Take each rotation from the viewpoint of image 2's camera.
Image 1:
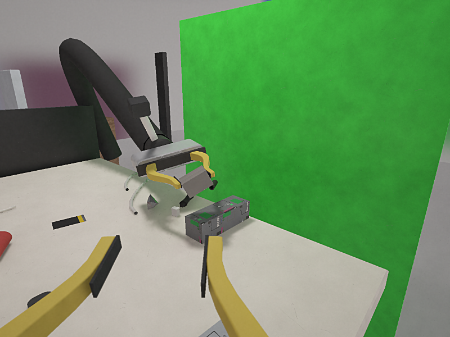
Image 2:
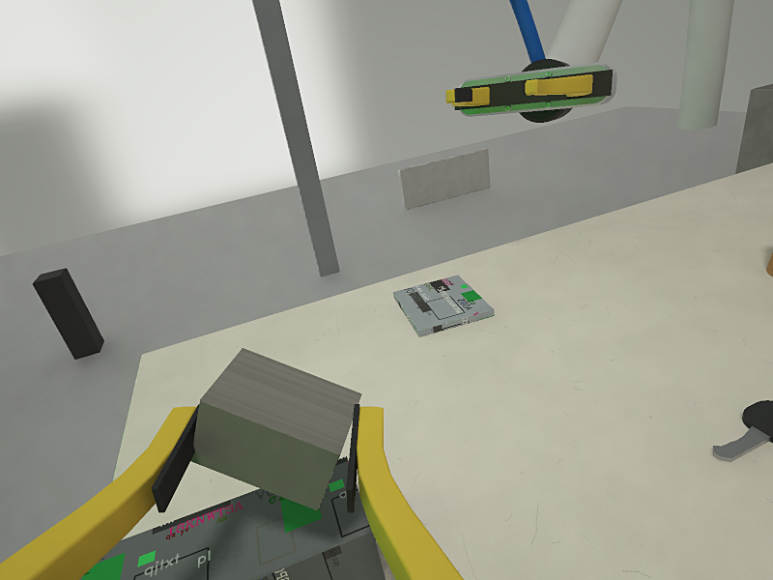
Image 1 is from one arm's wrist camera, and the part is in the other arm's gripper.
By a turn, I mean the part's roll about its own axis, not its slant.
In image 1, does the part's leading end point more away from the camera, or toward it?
Toward

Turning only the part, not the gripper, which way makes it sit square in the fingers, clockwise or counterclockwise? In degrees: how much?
Counterclockwise, 18 degrees

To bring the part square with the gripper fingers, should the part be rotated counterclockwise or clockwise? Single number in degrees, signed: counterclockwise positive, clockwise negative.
18
